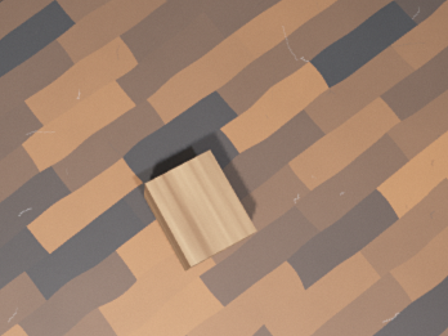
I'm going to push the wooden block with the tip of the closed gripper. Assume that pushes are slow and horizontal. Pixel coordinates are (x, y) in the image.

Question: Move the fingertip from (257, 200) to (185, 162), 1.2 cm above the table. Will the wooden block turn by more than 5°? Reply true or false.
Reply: true
